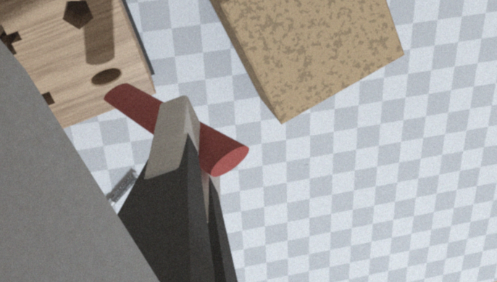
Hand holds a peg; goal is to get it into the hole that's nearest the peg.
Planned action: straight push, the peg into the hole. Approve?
No. Tilt the peg's rear end 17.7° left and 8.0° farther from the camera, pivoting on its tip. Turn it 4.6° clockwise, as seen from its rear end. Move the peg 3.6 mm left. Then push it straight in.
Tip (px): [116, 92]
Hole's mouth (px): [106, 76]
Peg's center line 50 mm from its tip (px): [179, 130]
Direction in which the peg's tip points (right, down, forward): [-0.47, -0.25, 0.84]
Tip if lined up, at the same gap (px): [106, 92]
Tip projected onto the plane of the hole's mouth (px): [115, 77]
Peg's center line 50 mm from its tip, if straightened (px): [121, 161]
